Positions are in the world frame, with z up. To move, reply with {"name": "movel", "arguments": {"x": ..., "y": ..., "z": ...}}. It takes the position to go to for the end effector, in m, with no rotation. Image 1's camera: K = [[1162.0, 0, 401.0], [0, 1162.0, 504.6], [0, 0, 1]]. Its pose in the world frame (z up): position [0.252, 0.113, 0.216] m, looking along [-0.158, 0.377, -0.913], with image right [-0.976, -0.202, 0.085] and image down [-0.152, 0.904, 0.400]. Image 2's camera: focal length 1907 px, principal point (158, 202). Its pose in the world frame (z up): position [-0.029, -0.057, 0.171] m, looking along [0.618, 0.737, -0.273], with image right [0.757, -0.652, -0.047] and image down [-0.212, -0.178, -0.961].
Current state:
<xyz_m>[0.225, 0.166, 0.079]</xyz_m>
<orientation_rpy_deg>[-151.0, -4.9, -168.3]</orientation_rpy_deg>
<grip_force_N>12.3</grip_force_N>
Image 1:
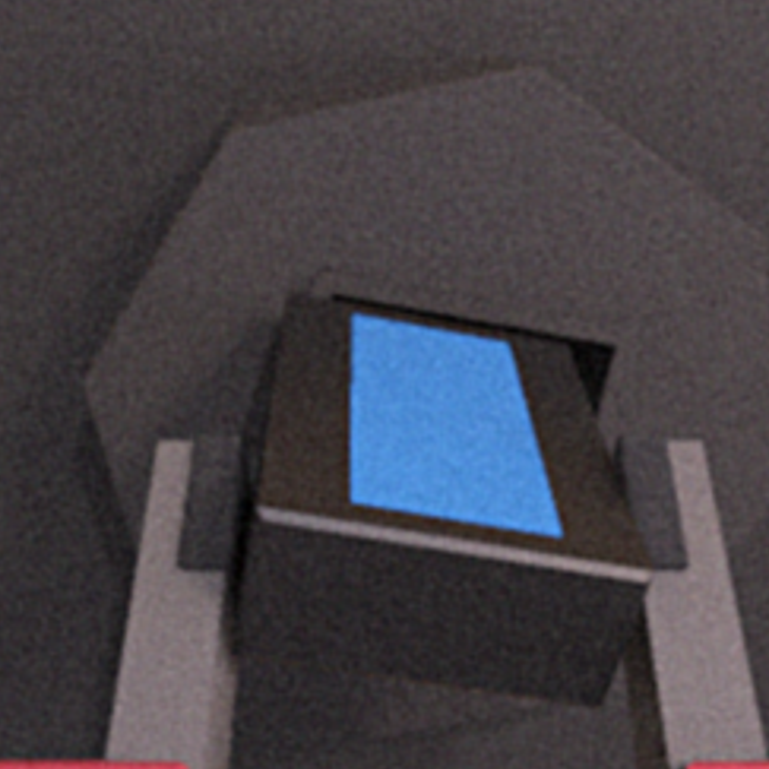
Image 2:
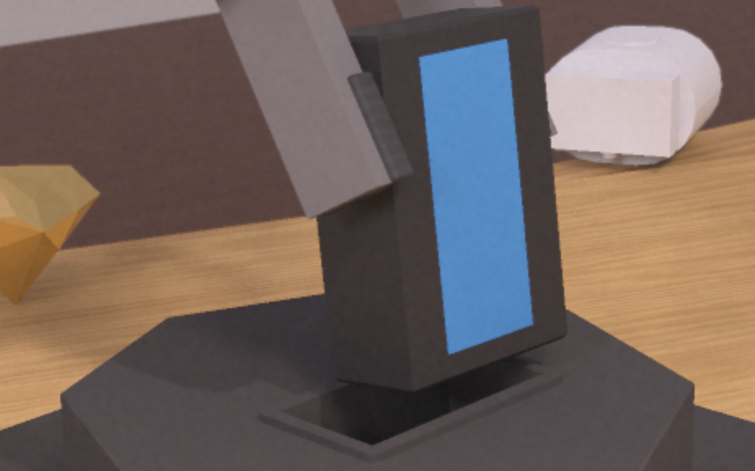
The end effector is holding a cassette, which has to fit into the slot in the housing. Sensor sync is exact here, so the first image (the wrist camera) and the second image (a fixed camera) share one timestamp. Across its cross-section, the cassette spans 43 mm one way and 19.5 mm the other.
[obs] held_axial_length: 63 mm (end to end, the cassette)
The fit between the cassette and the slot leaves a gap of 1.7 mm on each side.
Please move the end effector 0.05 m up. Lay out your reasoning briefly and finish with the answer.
Now at [0.225, 0.166, 0.079]
Move by [0.000, 0.000, 0.050]
x: 0.225 + 0.000 = 0.225
y: 0.166 + 0.000 = 0.166
z: 0.079 + 0.050 = 0.129
=> {"name": "movel", "arguments": {"x": 0.225, "y": 0.166, "z": 0.129}}
